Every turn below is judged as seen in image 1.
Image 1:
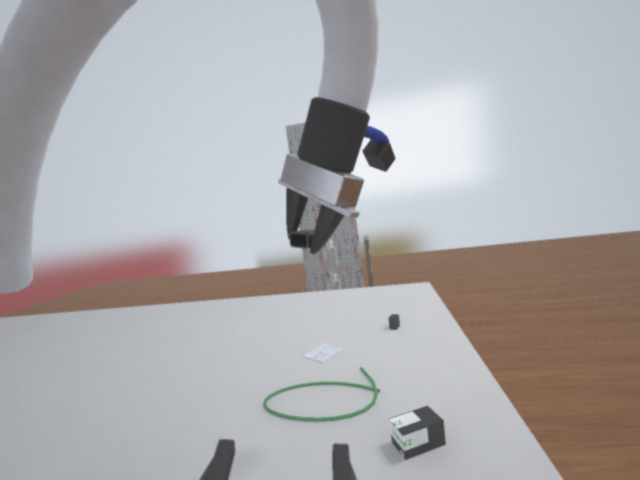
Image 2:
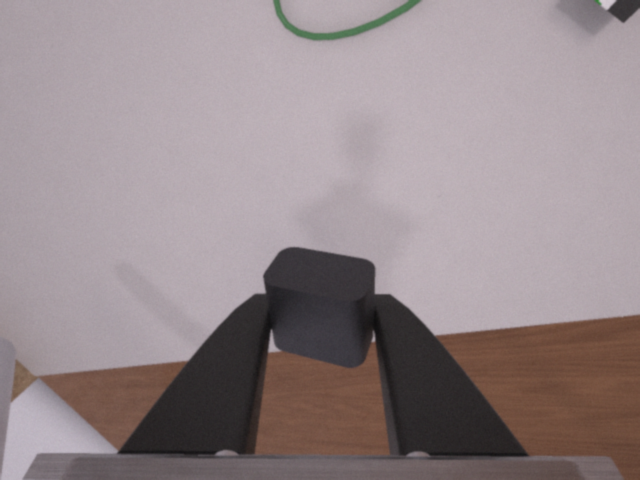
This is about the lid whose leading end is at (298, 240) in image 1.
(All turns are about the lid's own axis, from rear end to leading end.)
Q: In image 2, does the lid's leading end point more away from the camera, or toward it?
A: away
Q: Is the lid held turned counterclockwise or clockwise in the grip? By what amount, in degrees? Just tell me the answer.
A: 20° counterclockwise
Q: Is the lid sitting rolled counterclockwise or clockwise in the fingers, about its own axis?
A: counterclockwise
